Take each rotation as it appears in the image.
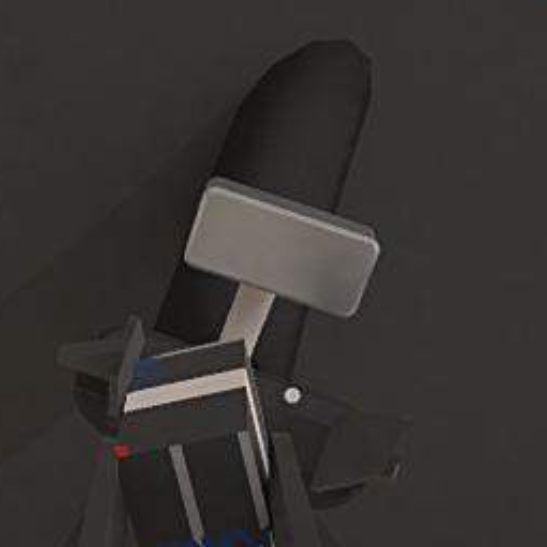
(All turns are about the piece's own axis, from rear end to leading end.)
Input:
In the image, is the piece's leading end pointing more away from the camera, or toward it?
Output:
away
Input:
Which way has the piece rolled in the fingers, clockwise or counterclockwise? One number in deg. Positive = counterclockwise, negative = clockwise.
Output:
12
